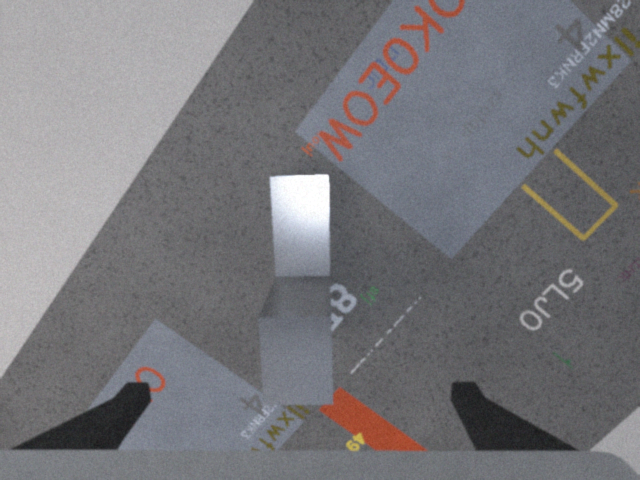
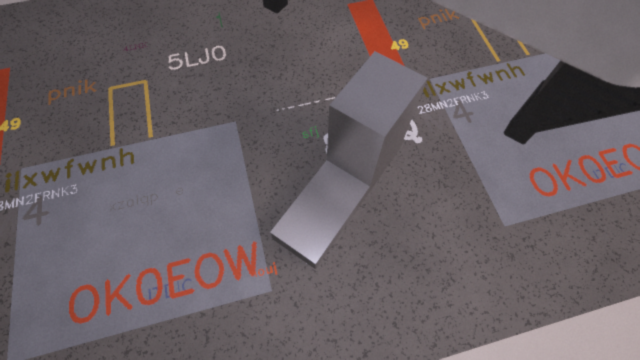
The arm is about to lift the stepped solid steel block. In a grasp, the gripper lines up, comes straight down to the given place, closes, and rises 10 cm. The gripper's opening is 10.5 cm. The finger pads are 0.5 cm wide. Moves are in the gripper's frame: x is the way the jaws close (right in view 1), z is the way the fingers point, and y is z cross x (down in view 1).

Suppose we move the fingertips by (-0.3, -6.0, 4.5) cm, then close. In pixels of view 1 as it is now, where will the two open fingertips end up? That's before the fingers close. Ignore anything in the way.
(176, 207) and (417, 204)

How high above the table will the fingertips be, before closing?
2.7 cm

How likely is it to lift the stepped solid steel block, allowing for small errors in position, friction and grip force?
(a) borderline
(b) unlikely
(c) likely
b

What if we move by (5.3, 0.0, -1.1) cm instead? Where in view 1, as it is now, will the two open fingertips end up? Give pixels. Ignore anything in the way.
(298, 412) and (630, 412)
